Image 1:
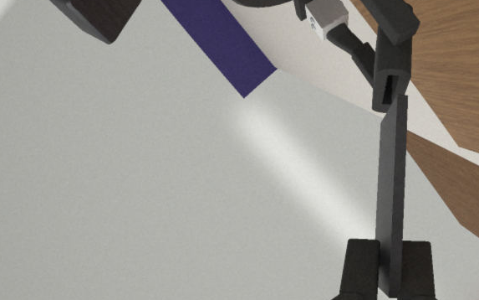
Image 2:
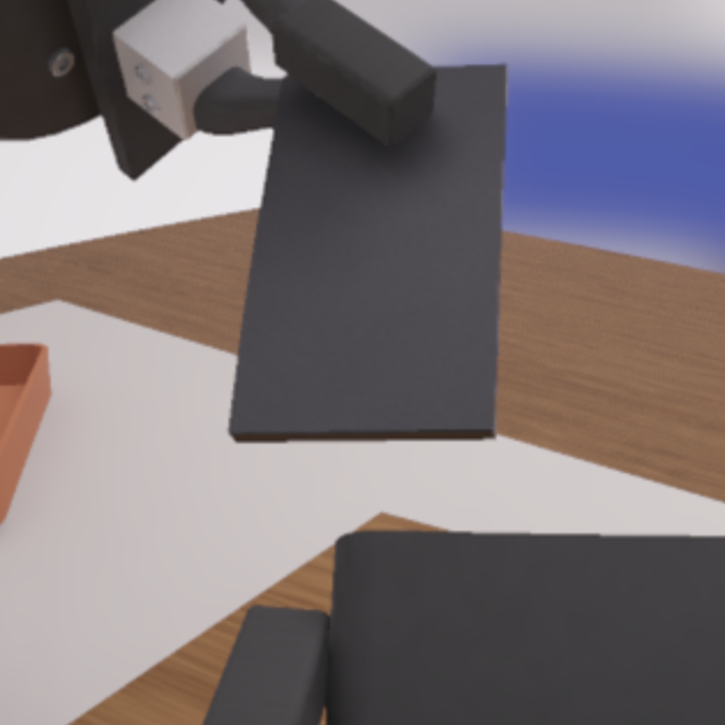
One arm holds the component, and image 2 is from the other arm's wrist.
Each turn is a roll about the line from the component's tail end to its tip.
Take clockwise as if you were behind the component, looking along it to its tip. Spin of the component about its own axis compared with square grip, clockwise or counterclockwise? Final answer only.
clockwise
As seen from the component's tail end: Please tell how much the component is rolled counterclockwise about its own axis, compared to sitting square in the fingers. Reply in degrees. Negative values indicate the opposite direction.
-10
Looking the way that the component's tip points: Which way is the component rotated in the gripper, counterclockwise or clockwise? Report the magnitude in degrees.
clockwise, 10 deg
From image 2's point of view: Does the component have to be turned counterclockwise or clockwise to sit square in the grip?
clockwise
